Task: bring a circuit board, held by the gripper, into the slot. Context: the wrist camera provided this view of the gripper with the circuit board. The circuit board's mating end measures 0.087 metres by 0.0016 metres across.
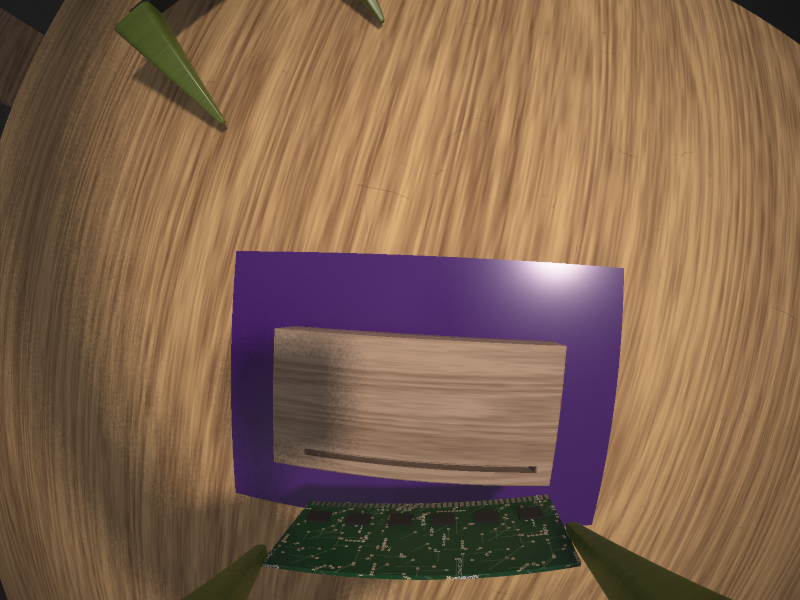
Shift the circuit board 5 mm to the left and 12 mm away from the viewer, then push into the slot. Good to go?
Not yet. That move goes the wrong way. Twist the circuit board 7 deg clockwise, as seen from its back end. Shift the circuit board 5 mm to the left and 12 mm toward the viewer. Then push it straight in.
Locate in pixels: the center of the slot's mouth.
[418, 465]
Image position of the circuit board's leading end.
[426, 504]
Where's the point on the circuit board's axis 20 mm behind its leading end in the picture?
[422, 533]
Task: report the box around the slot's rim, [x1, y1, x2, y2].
[307, 449, 533, 473]
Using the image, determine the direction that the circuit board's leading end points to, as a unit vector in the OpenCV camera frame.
[0.13, 0.02, 0.99]
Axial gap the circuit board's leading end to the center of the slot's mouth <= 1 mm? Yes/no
No
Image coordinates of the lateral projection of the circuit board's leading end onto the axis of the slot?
[416, 474]
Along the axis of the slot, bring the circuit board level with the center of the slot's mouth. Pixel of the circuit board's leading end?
[427, 494]
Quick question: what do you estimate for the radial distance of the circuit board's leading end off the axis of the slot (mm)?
13
